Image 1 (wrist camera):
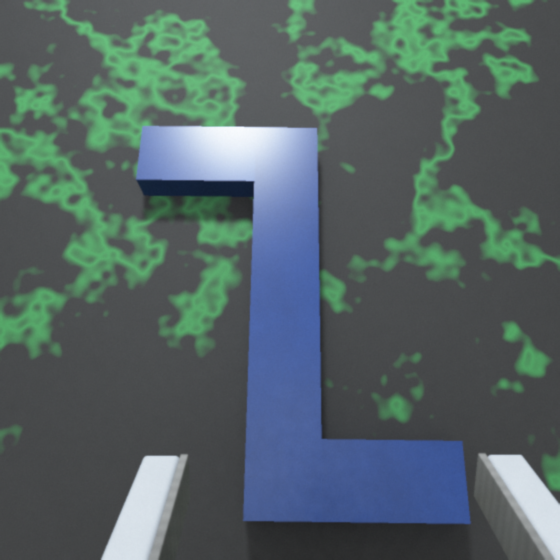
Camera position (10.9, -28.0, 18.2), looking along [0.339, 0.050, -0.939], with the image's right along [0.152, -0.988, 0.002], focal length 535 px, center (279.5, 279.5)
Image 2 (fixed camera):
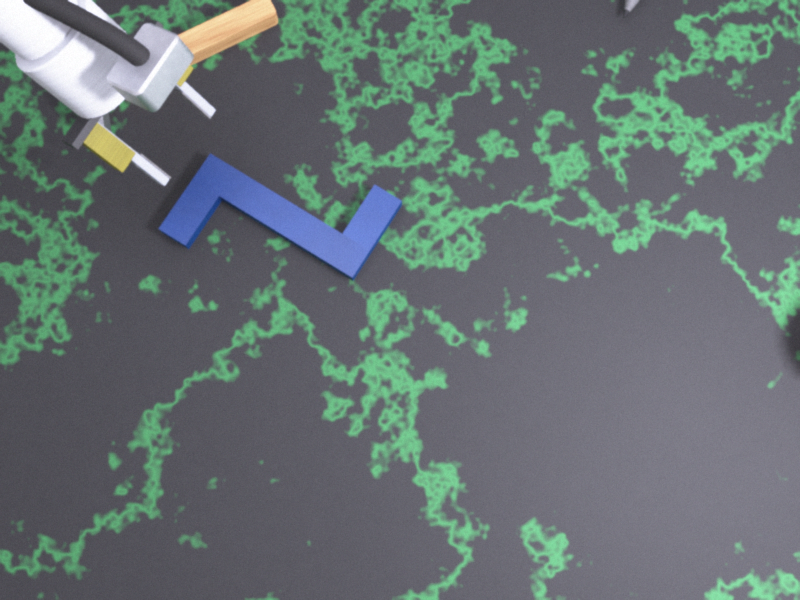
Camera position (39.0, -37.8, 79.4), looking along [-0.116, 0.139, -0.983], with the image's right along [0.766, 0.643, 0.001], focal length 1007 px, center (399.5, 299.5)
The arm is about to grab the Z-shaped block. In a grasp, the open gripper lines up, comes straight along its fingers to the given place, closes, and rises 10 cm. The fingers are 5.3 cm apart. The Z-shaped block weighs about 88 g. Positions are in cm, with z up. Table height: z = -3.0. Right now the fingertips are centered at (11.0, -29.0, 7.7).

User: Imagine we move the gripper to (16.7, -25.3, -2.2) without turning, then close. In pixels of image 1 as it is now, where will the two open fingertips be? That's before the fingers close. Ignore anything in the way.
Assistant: (169, 309) and (302, 309)

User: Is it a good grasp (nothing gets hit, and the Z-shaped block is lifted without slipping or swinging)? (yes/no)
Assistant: no
